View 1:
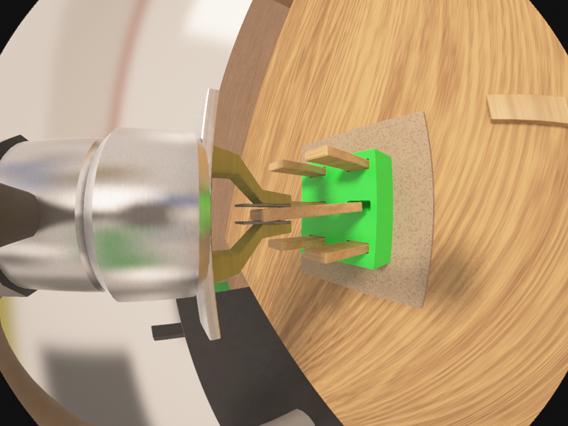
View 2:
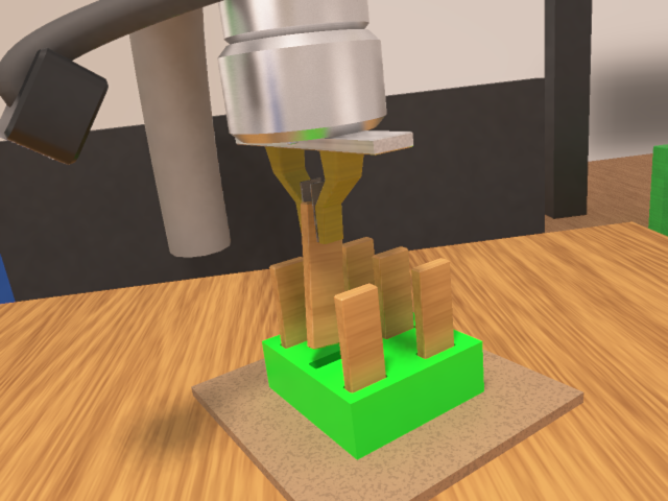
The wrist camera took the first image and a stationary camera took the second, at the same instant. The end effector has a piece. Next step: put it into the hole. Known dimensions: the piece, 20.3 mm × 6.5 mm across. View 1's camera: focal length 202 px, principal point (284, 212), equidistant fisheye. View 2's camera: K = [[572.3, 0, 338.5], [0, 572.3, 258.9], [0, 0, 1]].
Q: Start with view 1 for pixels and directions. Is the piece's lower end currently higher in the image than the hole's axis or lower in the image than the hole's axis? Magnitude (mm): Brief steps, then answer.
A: Tip at (352, 207), hole at (358, 205)
Gap along the axis ≈ 8.0 mm
Pushed straight in, it lands at (358, 207)
Its miss has a component of 1.3 px toward the bottom of the picture
Scale that way ≈ 1.31 px/mm
Offset = 1.3 / 1.31 = 1.0 mm
Answer: Lower, 1.0 mm

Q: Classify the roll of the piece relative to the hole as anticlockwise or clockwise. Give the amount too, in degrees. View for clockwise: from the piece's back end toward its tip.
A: Anticlockwise, 1 degree

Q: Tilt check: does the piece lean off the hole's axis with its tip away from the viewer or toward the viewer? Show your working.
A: Tip at (352, 207)
50 mm back along its center line: (293, 212)
If it were straight, that would be at (300, 205)
The difference has a component of 7.2 px away from the viewer
At about 1.08 px/mm, that's 7.2 / 1.08 = 6.7 mm
Its back end leans asin(6.7 / 50) = 8° that way, so its tip points toward the viewer
Answer: Toward

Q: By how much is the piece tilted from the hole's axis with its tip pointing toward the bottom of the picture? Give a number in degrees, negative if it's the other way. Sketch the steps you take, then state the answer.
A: Tip at (352, 207)
50 mm back along its center line: (293, 212)
If it were straight, that would be at (300, 205)
The difference has a component of 7.1 px toward the bottom of the picture
At about 1.73 px/mm, that's 7.1 / 1.73 = 4.1 mm
Its back end leans asin(4.1 / 50) = 5° that way, so its tip points toward the top of the picture
Answer: -5

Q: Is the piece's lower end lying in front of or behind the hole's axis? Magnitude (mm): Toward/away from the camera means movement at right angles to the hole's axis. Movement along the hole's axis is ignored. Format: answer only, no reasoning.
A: 0.0 mm
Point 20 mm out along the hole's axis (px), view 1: (342, 205)
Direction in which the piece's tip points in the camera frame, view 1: [0.89, -0.08, 0.45]
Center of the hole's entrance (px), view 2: (329, 359)
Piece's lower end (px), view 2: (326, 344)
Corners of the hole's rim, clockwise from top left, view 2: (307, 363), (342, 349), (351, 354), (315, 369)
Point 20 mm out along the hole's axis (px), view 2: (325, 324)
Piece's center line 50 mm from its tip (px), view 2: (322, 249)
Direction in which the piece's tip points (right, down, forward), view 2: [0.04, 0.98, 0.17]
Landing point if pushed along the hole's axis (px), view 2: (328, 358)
